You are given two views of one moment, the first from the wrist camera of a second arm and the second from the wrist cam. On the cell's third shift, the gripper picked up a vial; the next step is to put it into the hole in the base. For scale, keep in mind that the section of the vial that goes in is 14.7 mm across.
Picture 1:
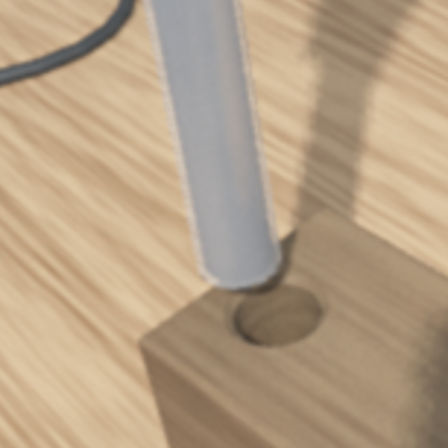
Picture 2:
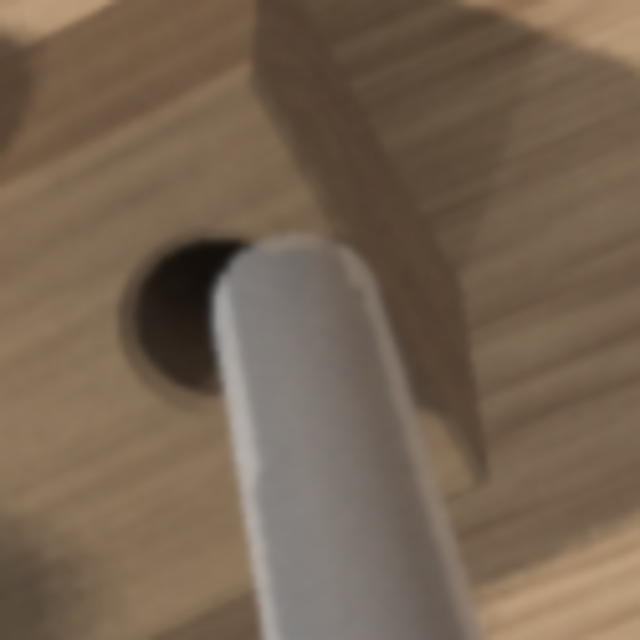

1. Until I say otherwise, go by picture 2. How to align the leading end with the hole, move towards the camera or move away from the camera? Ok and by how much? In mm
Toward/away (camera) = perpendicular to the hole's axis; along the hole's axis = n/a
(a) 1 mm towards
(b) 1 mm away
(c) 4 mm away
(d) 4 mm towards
c
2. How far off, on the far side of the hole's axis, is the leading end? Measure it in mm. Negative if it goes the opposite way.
-4
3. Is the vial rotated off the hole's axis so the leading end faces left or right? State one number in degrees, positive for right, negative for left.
-6
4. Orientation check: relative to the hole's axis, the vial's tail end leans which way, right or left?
Right
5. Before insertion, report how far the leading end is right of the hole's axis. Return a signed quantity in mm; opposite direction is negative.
+7
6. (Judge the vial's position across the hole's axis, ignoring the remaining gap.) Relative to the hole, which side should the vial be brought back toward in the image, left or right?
Left
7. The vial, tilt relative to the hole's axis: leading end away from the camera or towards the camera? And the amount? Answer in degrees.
1 degree towards
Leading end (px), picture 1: [240, 266]
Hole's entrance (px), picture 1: [276, 309]
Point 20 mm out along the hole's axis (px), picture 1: [260, 223]
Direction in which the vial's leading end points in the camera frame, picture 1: [0.10, 0.82, 0.57]
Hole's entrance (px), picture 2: [219, 323]
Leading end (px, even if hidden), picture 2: [295, 305]
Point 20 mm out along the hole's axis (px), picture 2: [212, 410]
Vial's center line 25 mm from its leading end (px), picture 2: [323, 424]
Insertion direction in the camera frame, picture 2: [0.00, -0.34, 0.94]
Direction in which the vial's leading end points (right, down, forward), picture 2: [-0.10, -0.37, 0.93]
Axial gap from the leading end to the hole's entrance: 6 mm
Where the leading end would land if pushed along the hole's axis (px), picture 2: [296, 283]
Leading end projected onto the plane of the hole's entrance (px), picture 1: [245, 290]
